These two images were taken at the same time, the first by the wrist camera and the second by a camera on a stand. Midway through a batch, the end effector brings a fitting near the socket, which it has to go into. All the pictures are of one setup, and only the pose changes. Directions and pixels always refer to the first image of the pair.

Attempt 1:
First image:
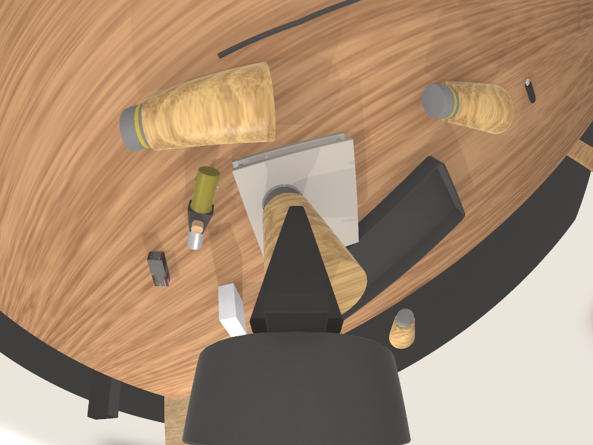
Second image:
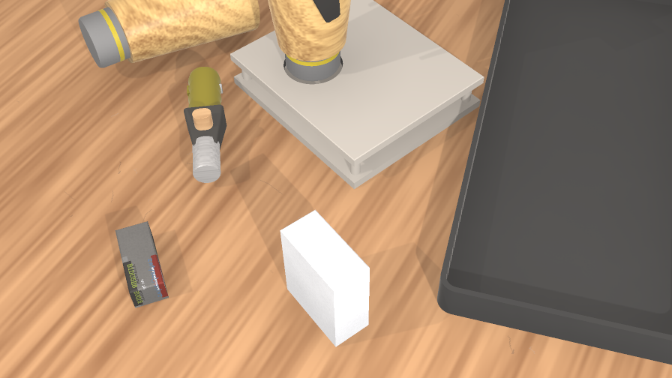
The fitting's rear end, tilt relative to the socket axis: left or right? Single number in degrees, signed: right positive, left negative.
0
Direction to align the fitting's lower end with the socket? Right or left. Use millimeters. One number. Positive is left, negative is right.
0.0
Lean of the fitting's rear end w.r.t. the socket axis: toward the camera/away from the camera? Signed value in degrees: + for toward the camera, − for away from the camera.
0
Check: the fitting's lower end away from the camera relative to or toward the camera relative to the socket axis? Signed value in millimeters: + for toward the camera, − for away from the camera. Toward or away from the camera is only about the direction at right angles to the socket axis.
0.0
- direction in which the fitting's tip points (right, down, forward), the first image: [-0.23, -0.57, 0.79]
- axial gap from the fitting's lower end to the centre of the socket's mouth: 0.4 mm

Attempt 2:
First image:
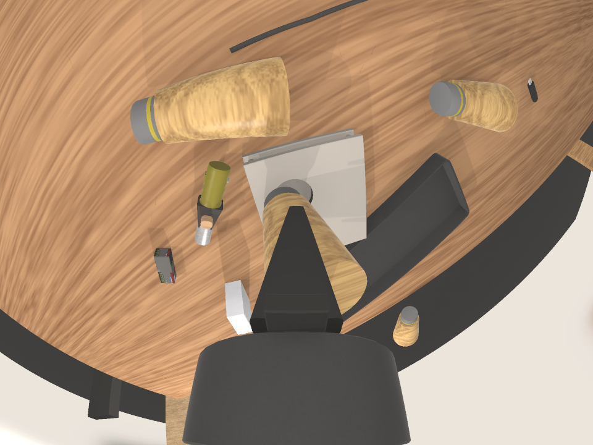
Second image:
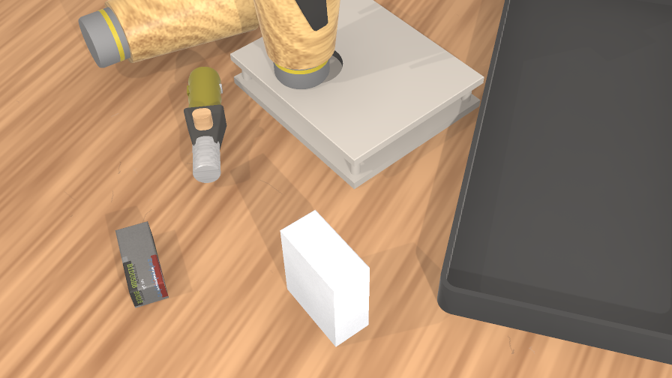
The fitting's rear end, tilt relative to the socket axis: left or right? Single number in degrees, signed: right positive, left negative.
0
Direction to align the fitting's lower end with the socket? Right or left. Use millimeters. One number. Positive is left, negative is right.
-8.7
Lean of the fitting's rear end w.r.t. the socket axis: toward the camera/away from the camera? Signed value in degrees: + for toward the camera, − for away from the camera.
0
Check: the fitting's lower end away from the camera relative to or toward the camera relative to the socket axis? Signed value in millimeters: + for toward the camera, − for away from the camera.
-0.2
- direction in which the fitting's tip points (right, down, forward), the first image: [-0.23, -0.57, 0.79]
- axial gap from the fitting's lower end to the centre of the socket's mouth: 0.8 mm

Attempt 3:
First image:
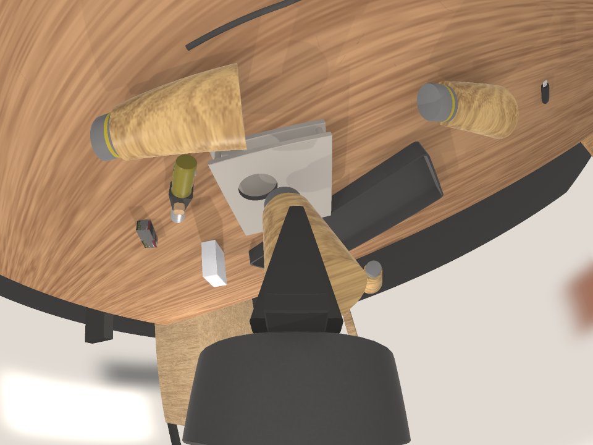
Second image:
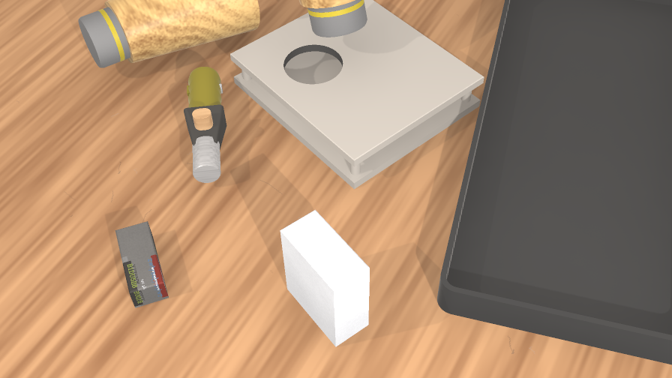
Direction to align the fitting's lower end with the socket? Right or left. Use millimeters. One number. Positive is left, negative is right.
16.7
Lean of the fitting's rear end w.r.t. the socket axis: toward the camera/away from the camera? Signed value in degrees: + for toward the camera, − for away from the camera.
21
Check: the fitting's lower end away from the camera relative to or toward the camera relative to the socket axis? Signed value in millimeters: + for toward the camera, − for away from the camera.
-2.2
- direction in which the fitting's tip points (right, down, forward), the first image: [-0.23, -0.57, 0.79]
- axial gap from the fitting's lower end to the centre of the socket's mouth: 18.2 mm

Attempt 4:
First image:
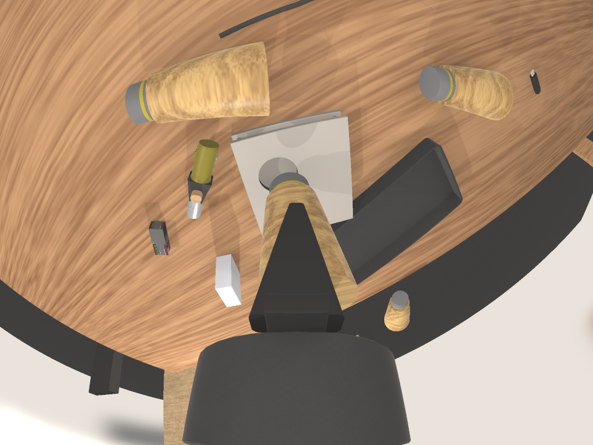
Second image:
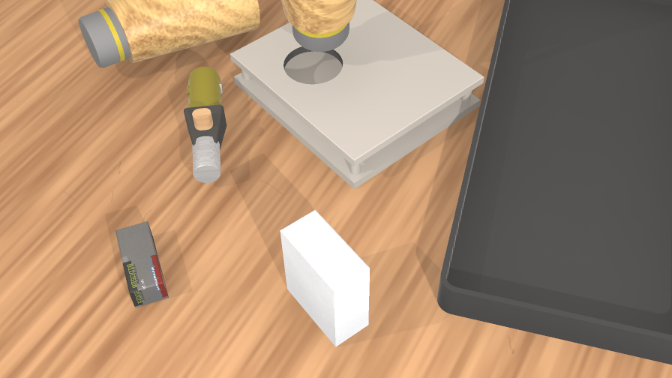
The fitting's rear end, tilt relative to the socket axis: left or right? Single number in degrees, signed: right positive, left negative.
-5
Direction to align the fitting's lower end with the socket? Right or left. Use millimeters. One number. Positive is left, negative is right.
5.2
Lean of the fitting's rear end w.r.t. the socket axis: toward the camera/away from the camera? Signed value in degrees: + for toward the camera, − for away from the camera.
-5
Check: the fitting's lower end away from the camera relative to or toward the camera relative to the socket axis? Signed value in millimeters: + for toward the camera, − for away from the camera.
-1.4
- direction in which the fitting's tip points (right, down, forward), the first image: [-0.12, -0.72, 0.68]
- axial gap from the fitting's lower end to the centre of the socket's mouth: 19.7 mm

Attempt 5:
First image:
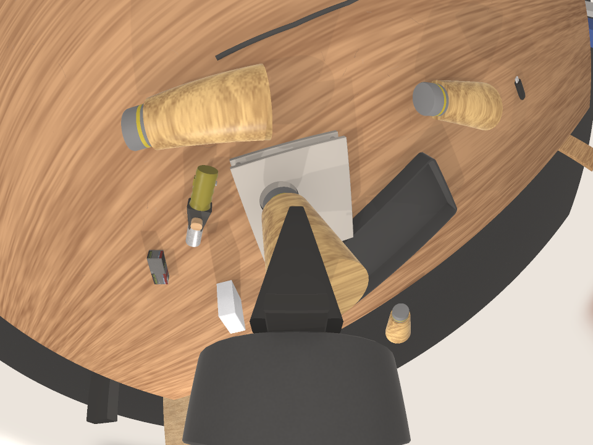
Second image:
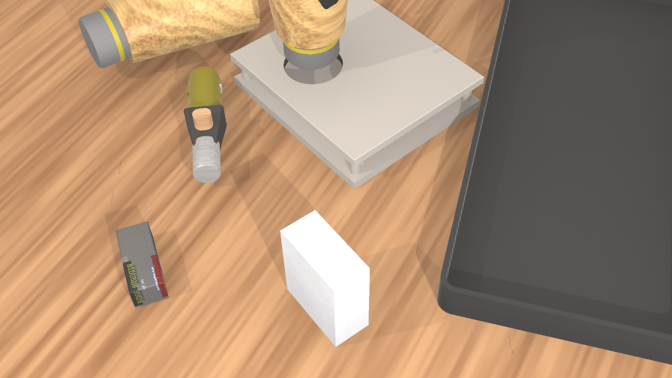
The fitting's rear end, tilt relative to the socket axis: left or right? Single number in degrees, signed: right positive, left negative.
0
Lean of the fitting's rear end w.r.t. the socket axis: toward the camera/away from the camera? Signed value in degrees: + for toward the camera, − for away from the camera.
0
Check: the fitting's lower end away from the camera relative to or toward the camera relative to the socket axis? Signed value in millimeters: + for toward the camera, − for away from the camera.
0.9
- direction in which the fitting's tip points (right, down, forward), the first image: [-0.26, -0.56, 0.79]
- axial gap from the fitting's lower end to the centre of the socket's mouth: 7.6 mm
